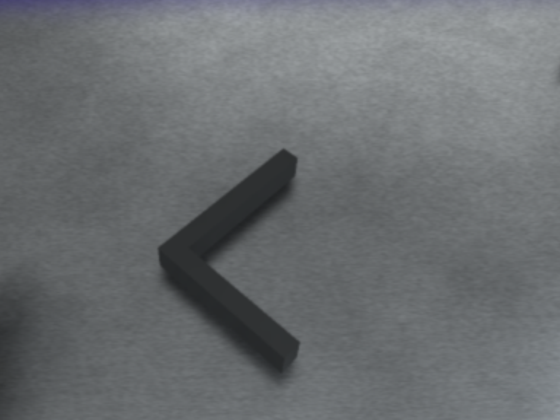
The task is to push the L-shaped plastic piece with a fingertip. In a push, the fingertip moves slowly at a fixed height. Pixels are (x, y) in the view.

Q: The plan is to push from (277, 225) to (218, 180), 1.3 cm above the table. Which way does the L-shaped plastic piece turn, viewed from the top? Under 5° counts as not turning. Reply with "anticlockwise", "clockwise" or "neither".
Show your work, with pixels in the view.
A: In the view, it goes mostly left.
The center of mass is at (232, 248).
The push's line passes above the center of mass.
Pushing left, above the center of mass, turns it counterclockwise.
Answer: anticlockwise
